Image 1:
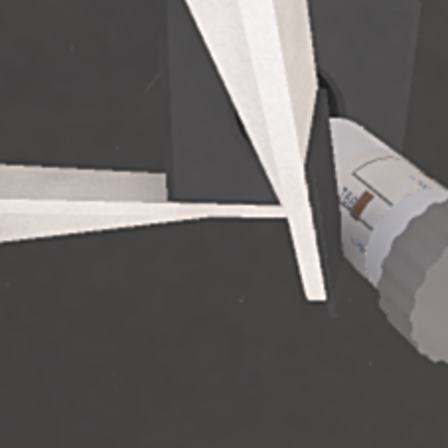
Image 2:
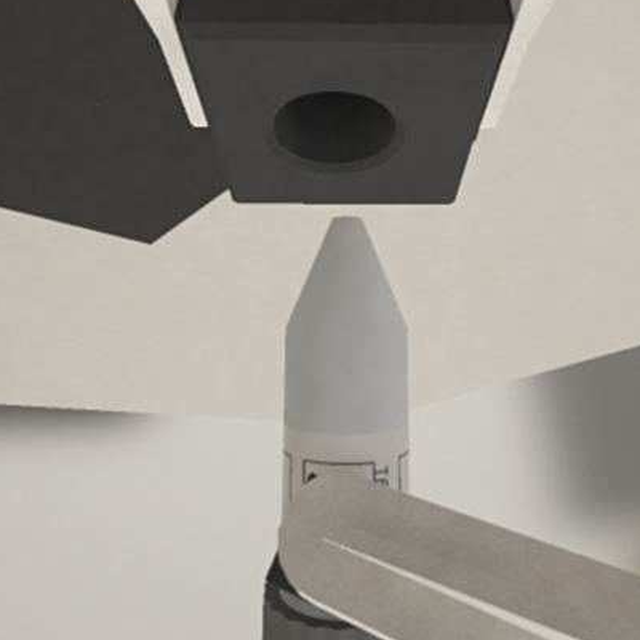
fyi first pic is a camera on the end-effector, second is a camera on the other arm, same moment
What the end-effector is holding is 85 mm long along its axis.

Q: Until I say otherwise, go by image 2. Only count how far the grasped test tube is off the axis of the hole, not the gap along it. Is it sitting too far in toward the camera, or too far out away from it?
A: Too far in toward the camera
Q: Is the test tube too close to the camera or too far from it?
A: Too close
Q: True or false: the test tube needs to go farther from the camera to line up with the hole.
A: True
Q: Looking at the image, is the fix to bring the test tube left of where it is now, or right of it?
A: The fix is to bring it left.
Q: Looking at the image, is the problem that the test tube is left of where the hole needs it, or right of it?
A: It's right of it.
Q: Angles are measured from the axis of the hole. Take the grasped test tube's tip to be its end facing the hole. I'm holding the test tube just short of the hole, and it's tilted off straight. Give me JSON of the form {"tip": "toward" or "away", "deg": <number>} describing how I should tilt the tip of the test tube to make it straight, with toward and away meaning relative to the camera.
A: {"tip": "away", "deg": 21.8}
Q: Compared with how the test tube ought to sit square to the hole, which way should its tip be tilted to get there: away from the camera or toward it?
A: Away from the camera
